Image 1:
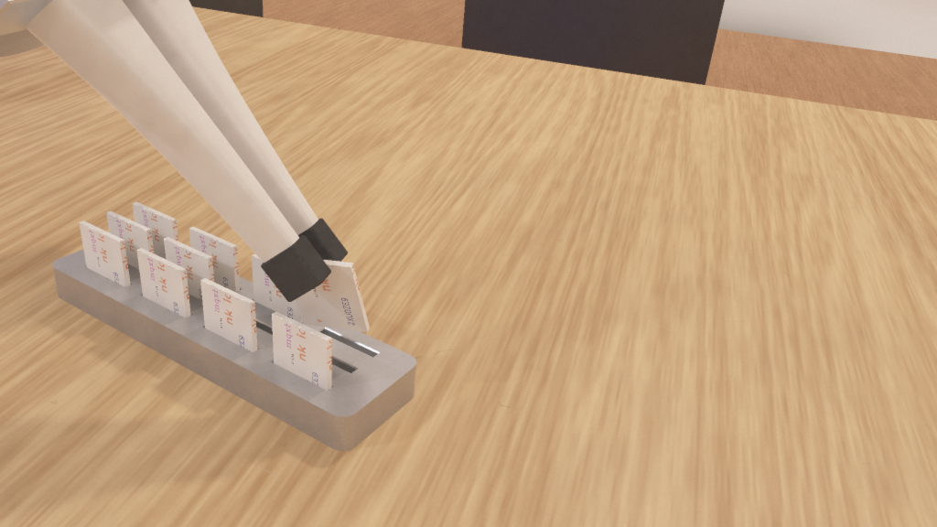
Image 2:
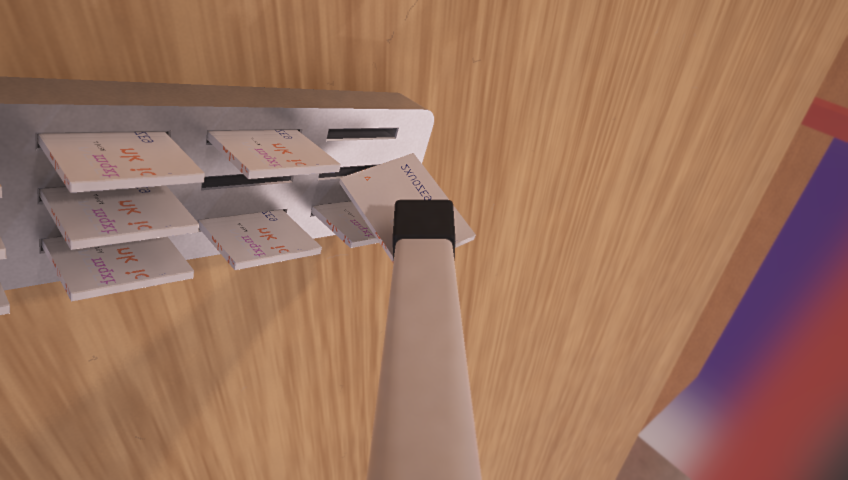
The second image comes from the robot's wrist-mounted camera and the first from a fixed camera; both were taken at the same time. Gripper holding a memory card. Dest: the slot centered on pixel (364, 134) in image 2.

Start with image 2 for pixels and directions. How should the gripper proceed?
Swing the memory card's back end 16 degrees up in the image and 10 degrees toward the camera, pivoting on its leading end. Roll it 19 degrees clockwise, as seen from its back end. Shift the memory card 5.5 mm up in the image and 2.2 mm toward the camera. Then push it straight in.
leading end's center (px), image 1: (336, 326)
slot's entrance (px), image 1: (348, 341)
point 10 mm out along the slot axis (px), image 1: (348, 318)
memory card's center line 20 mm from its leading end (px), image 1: (324, 286)
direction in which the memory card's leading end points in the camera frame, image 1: [0.08, 0.71, 0.70]
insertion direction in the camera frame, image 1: [-0.08, 0.87, 0.48]
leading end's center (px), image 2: (377, 167)
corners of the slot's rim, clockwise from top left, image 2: (329, 129), (397, 128), (395, 137), (327, 139)
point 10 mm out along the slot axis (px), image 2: (385, 148)
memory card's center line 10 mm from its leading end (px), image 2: (395, 192)
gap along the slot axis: 9.4 mm
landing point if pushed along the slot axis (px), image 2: (357, 152)
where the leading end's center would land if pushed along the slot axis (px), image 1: (336, 348)
